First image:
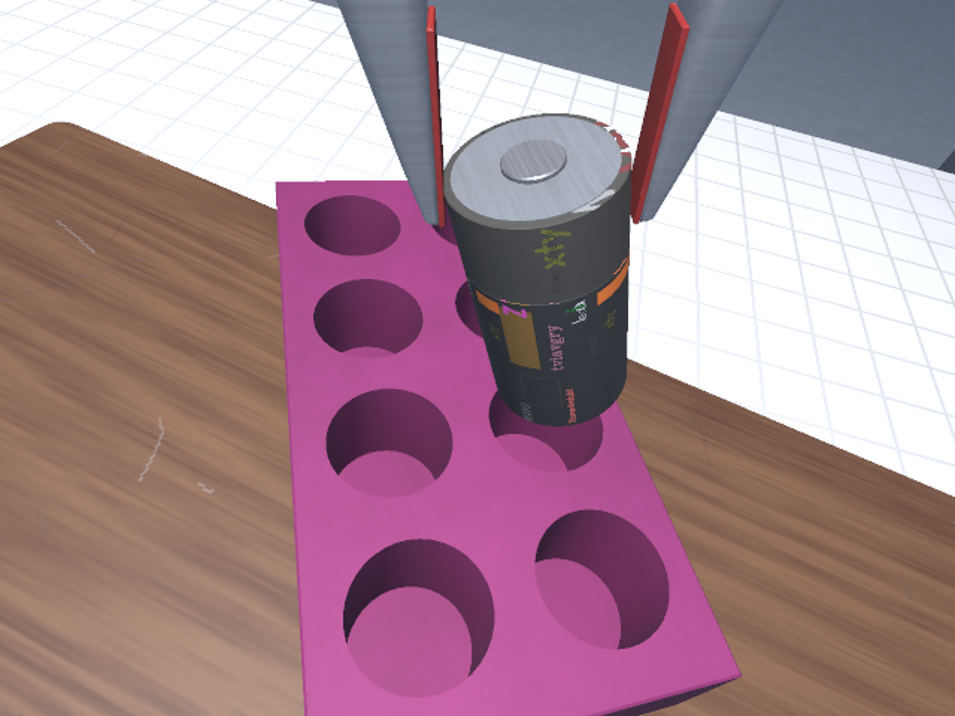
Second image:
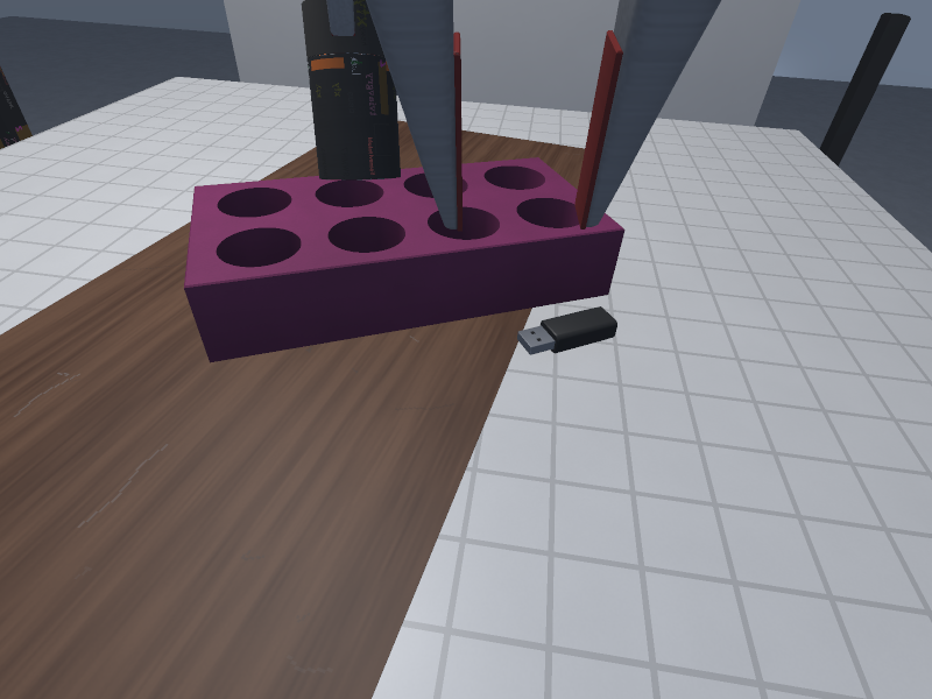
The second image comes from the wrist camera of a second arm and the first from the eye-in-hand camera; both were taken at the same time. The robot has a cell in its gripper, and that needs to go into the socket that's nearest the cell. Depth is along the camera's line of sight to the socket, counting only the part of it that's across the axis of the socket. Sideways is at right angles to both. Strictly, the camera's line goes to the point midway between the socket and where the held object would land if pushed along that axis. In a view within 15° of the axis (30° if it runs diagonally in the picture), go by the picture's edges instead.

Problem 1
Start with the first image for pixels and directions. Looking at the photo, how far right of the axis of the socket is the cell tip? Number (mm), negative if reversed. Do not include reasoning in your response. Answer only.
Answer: -1.9
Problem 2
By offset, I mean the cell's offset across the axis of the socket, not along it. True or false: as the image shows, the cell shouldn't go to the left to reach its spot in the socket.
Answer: True
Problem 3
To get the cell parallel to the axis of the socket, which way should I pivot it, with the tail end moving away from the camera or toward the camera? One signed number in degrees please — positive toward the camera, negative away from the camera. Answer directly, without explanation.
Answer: -9
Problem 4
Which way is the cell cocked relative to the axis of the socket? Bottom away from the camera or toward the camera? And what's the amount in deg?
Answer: Away, 9 degrees
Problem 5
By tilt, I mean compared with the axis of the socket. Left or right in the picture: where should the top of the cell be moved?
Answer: Right
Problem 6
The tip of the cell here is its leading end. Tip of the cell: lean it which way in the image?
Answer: Left
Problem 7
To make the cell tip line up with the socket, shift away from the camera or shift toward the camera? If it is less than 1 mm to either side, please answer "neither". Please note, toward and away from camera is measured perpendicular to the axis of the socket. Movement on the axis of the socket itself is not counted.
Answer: Away
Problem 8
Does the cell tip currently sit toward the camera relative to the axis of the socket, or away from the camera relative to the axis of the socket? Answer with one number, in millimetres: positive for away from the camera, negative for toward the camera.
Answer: -1.9
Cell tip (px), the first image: x=559, y=371
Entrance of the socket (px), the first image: x=546, y=419
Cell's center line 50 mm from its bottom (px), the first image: x=540, y=214
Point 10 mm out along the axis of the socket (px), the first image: x=555, y=399
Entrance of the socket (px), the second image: x=367, y=233
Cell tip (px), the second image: x=360, y=178
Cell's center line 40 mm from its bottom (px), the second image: x=352, y=69
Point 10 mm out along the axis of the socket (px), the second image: x=365, y=212
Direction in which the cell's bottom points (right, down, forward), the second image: [0.01, 0.94, 0.35]
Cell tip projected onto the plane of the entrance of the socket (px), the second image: x=365, y=231
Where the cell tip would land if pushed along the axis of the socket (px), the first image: x=538, y=422
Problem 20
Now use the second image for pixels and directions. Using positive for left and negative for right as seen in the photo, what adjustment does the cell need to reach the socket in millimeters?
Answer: -0.8 mm
